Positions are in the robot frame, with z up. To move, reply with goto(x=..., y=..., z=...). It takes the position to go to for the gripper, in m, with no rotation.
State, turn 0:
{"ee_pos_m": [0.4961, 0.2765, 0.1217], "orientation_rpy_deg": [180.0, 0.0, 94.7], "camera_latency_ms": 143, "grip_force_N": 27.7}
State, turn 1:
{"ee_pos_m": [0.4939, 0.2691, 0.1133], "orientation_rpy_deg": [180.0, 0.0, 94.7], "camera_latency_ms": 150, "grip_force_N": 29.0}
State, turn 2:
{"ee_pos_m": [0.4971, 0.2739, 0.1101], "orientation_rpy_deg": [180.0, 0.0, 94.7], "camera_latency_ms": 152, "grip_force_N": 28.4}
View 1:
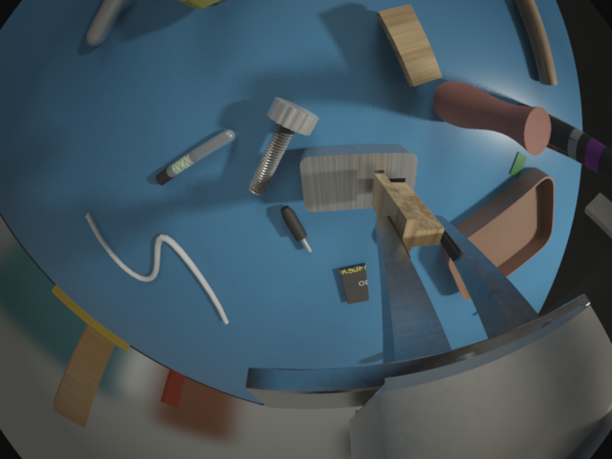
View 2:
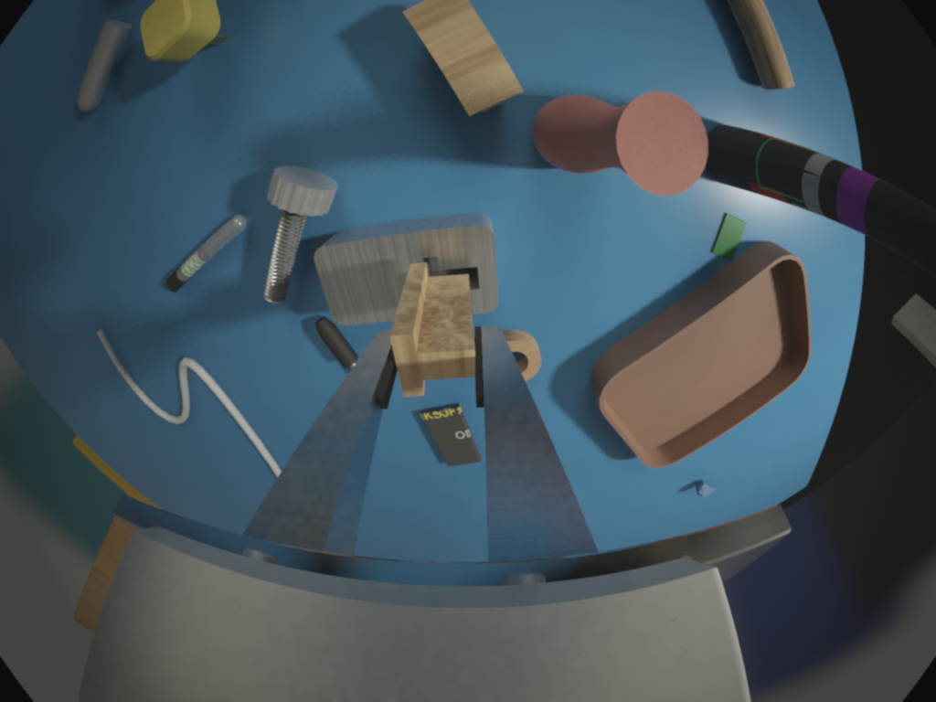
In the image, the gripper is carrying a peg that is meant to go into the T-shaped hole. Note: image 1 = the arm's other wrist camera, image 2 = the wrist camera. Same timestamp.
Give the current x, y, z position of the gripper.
[0.4971, 0.2739, 0.1101]

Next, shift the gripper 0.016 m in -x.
goto(x=0.4811, y=0.2739, z=0.1101)

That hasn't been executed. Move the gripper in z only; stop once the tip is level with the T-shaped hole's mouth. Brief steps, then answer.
Now at [0.4971, 0.2739, 0.1101]
Move by [0.0000, 0.0000, -0.0089]
x: 0.4971 + 0.0000 = 0.4971
y: 0.2739 + 0.0000 = 0.2739
z: 0.1101 - 0.0089 = 0.1012
So: goto(x=0.4971, y=0.2739, z=0.1012)
